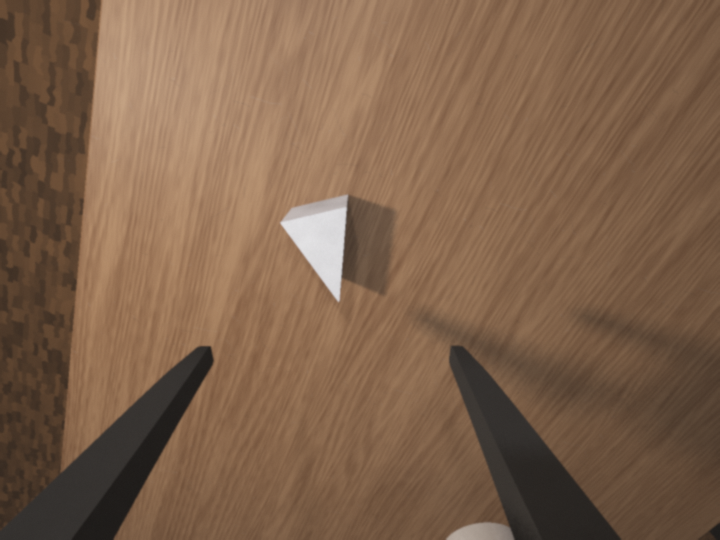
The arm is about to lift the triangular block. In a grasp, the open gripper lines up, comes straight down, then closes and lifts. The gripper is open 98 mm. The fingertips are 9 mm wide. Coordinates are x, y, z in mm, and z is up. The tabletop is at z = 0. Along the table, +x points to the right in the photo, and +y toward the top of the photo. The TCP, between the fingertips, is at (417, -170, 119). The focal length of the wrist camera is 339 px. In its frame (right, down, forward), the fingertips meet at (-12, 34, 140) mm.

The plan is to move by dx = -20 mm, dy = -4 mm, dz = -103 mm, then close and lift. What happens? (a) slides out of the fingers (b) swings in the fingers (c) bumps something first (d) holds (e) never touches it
d

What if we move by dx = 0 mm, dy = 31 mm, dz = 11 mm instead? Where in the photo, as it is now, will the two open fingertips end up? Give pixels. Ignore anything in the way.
(184, 299) and (467, 299)

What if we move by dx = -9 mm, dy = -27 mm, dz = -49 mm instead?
(238, 339) and (408, 339)

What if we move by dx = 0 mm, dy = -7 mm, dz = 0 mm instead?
(215, 367) and (447, 366)

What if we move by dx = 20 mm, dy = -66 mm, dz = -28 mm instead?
(286, 417) and (459, 417)
